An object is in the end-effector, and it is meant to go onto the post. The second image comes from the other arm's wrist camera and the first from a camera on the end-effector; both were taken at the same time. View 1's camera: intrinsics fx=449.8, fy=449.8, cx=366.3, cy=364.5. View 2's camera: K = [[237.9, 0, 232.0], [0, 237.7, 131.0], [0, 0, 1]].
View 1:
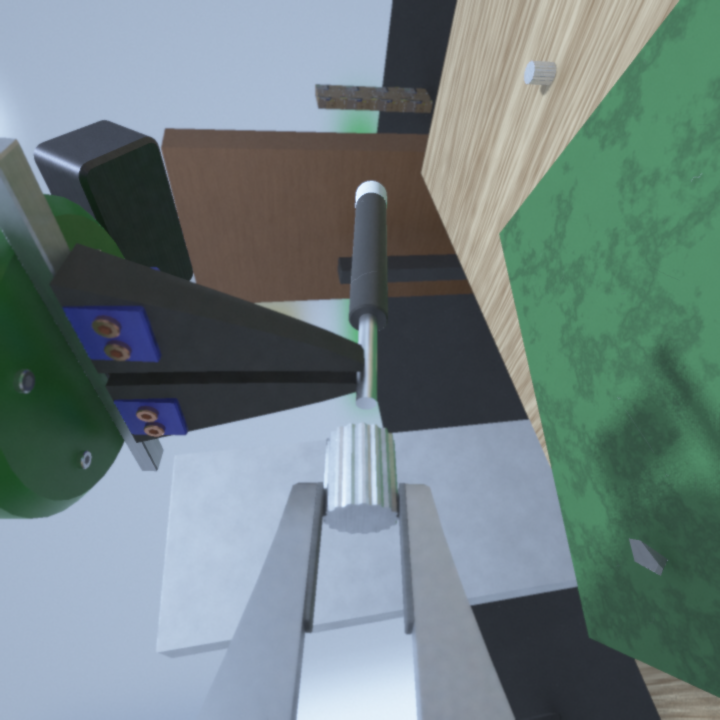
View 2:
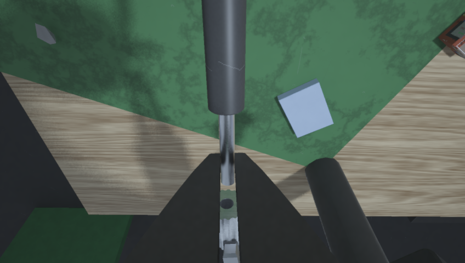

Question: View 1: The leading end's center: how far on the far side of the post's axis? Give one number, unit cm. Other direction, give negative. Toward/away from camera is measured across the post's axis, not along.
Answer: 0.1
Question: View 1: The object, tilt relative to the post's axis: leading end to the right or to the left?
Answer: Left
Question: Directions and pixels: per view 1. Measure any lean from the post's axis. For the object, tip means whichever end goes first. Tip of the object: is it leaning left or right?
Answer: Left.
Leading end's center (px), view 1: (360, 441)
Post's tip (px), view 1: (366, 403)
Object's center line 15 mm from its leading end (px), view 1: (360, 497)
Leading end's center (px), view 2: (226, 203)
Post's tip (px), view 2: (227, 181)
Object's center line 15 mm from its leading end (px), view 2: (227, 226)
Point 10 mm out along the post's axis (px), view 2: (228, 198)
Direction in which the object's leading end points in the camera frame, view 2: [-0.02, -0.86, -0.51]
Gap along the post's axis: 1.2 cm
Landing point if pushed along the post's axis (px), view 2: (226, 182)
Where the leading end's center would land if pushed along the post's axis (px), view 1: (361, 404)
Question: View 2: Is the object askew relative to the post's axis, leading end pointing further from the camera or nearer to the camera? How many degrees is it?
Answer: Nearer, 2°
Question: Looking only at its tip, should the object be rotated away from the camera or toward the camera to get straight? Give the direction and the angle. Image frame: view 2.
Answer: Away from the camera, 2°
